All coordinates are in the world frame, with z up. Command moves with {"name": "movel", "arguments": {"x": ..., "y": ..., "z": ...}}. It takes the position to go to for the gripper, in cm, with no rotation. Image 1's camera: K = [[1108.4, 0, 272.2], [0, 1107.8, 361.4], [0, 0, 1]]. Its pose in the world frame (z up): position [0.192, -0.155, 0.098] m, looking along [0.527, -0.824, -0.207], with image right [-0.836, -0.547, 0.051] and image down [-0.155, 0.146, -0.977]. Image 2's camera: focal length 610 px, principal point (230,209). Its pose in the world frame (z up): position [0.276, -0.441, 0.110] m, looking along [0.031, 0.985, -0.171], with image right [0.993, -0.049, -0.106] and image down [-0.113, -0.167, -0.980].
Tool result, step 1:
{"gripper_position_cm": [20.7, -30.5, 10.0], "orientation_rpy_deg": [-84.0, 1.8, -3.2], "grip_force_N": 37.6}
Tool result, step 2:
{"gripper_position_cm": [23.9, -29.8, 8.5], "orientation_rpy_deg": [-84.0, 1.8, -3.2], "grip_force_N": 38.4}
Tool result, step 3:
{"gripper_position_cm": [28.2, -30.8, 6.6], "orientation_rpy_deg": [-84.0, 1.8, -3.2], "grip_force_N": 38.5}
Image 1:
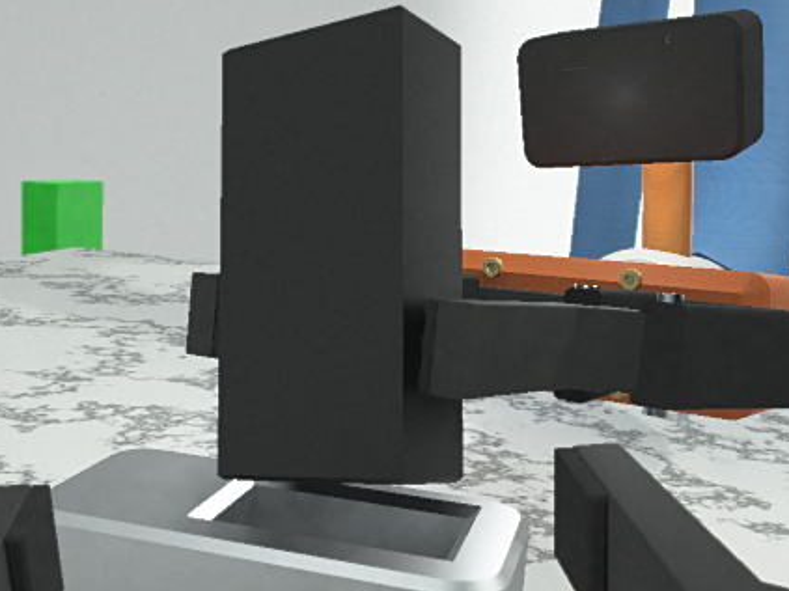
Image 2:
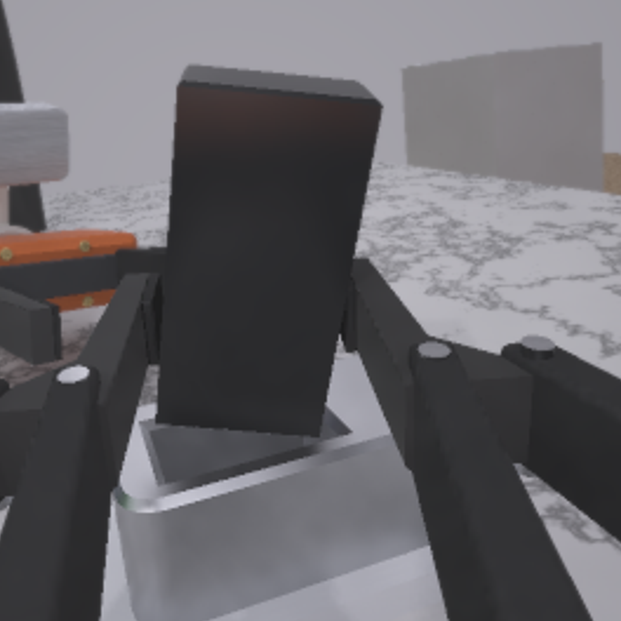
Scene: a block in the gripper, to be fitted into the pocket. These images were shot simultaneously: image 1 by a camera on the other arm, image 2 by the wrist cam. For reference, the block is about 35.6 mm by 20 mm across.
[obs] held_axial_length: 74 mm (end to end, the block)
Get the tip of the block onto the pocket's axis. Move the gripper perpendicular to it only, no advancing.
{"name": "movel", "arguments": {"x": 28.2, "y": -30.9, "z": 6.6}}
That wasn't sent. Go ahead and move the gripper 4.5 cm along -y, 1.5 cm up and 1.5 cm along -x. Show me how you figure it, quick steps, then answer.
Now at [28.2, -30.8, 6.6]
Move by [-1.5, -4.5, 1.5]
x: 28.2 - 1.5 = 26.7
y: -30.8 - 4.5 = -35.3
z: 6.6 + 1.5 = 8.1
Answer: {"name": "movel", "arguments": {"x": 26.7, "y": -35.3, "z": 8.1}}
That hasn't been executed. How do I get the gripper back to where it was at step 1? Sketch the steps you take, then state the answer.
Now at [28.2, -30.8, 6.6]
Move by [-7.5, 0.3, 3.4]
x: 28.2 - 7.5 = 20.7
y: -30.8 + 0.3 = -30.5
z: 6.6 + 3.4 = 10.0
Answer: {"name": "movel", "arguments": {"x": 20.7, "y": -30.5, "z": 10.0}}
